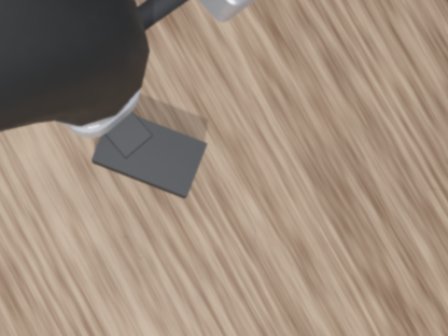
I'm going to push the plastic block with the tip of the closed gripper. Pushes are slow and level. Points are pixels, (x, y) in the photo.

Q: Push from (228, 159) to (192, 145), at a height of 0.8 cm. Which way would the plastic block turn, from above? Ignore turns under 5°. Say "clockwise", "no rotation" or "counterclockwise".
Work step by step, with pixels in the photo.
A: In the photo, it goes mostly left.
The center of mass is at (148, 153).
The push's line passes above the center of mass.
Pushing left, above the center of mass, turns it counterclockwise.
Answer: counterclockwise
